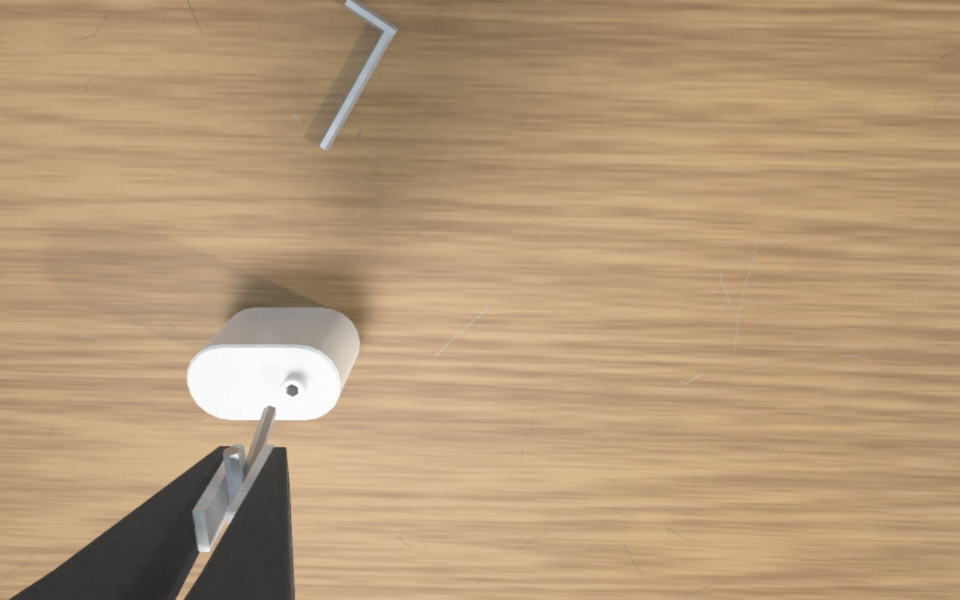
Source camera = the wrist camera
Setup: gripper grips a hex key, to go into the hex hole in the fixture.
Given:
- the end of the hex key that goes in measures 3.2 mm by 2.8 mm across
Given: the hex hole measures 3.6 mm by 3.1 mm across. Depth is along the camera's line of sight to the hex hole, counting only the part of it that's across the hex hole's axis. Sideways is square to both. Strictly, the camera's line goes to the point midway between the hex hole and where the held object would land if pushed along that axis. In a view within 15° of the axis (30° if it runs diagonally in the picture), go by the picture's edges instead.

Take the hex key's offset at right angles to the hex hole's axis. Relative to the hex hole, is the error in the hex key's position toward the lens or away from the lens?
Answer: Toward the lens
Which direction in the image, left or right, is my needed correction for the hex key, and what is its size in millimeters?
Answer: Right, 2.0 mm
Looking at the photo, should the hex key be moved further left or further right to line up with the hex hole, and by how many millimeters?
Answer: Further right, 2.0 mm
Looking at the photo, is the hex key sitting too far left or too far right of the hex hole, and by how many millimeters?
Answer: Too far left, 2.0 mm
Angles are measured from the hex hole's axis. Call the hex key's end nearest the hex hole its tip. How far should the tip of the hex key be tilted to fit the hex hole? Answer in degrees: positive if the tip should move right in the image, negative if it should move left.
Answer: +7.2°
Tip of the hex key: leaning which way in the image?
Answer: Left
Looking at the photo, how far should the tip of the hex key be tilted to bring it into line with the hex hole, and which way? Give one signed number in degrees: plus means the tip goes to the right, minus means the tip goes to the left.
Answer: 7.2°
